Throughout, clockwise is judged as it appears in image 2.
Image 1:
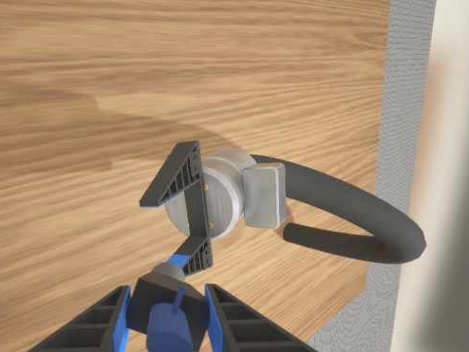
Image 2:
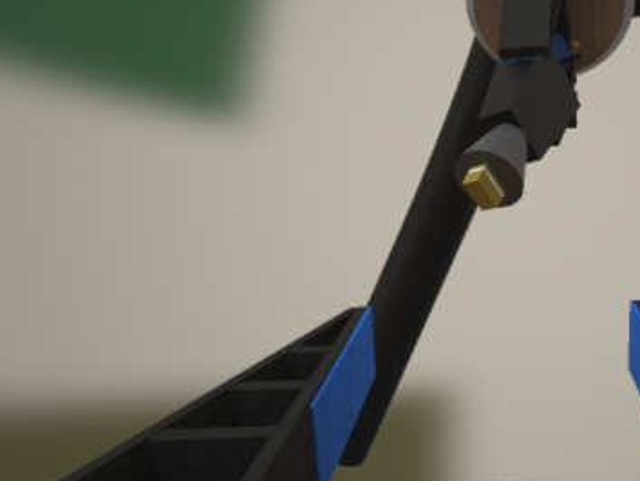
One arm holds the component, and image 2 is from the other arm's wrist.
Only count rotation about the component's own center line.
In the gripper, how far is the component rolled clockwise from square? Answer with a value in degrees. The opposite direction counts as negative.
-21

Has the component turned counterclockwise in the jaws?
yes

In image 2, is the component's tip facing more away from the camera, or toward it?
toward

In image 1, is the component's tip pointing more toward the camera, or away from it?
away
